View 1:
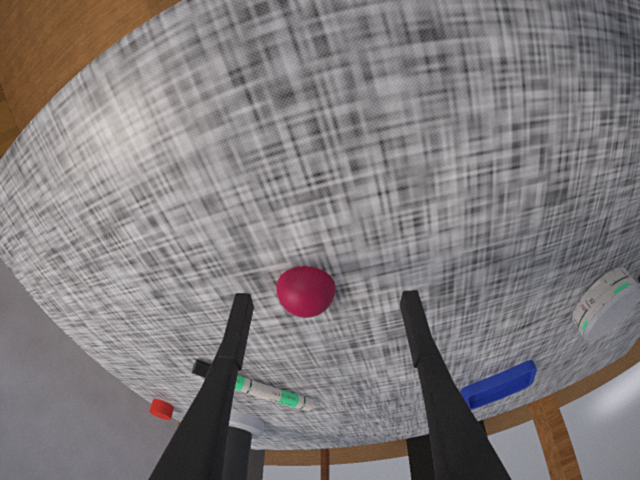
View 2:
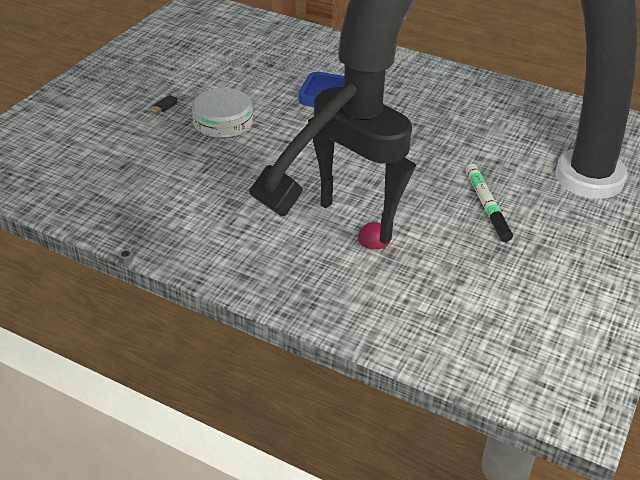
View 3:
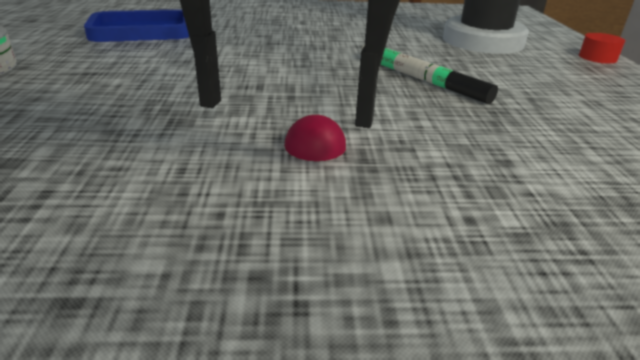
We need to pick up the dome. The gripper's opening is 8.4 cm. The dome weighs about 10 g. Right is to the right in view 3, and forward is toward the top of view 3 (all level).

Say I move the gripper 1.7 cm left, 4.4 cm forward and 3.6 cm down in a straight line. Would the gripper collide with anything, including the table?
Yes.
